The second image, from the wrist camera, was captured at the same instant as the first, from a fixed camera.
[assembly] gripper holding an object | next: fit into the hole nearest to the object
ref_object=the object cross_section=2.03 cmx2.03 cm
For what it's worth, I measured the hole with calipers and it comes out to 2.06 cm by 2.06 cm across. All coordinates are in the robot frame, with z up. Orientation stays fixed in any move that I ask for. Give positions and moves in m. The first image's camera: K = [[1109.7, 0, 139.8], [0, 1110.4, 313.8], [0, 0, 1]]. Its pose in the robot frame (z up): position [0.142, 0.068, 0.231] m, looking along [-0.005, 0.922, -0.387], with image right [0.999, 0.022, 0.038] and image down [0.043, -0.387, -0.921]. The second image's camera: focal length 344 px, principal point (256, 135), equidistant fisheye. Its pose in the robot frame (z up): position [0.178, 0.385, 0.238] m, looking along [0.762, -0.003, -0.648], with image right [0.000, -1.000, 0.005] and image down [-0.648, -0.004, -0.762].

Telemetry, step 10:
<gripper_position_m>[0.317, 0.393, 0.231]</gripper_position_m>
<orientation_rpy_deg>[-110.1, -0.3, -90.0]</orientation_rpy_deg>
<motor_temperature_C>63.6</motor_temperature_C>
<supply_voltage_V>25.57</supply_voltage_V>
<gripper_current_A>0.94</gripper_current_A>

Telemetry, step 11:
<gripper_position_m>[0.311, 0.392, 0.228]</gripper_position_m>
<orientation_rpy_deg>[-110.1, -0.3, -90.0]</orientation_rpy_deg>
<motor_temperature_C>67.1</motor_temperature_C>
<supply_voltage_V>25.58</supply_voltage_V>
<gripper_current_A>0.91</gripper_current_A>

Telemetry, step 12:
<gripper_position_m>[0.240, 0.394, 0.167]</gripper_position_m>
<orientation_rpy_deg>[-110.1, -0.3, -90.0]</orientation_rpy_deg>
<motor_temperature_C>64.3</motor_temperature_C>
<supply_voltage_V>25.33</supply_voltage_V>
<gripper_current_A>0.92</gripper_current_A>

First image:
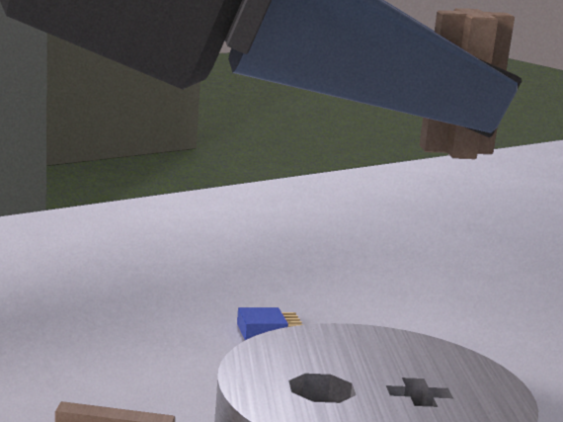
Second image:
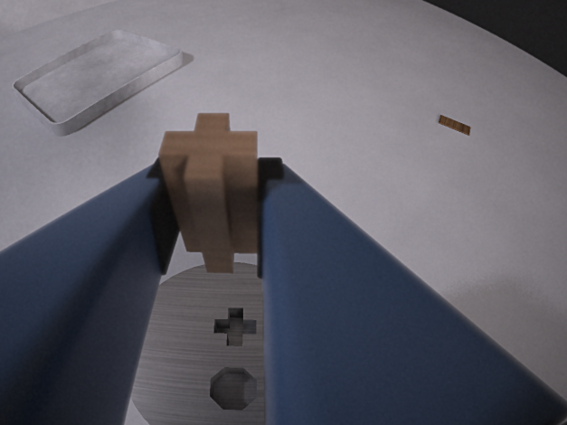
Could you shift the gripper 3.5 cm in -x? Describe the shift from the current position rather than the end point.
[-0.035, 0.000, 0.000]
